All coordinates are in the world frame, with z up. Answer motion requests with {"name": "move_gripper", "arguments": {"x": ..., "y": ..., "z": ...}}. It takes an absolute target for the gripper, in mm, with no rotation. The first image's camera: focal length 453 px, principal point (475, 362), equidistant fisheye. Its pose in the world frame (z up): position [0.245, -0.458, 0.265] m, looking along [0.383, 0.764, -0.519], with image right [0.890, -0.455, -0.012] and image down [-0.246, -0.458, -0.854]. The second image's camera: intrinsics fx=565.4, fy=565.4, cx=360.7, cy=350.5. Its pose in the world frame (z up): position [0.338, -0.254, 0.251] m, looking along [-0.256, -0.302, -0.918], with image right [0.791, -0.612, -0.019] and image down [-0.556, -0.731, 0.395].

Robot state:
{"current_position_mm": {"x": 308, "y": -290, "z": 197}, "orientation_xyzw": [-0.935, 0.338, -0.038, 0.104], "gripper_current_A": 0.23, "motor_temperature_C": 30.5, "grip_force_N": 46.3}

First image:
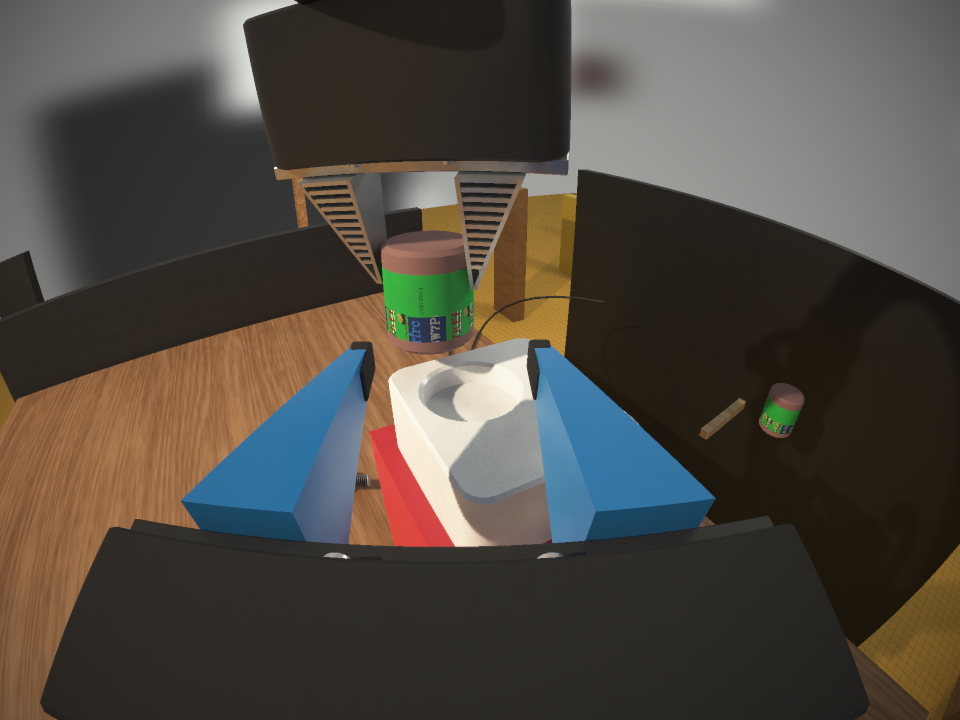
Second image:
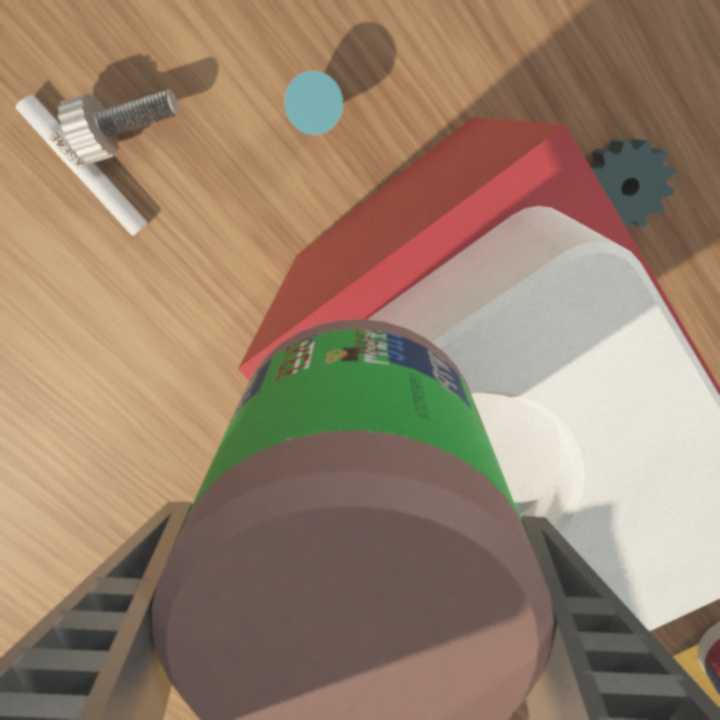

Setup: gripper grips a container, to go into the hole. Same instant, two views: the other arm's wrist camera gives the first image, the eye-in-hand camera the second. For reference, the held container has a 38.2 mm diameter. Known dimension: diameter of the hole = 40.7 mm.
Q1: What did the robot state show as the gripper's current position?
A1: {"x": 308, "y": -290, "z": 197}
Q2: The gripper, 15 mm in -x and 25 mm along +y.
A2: {"name": "move_gripper", "arguments": {"x": 293, "y": -265, "z": 197}}
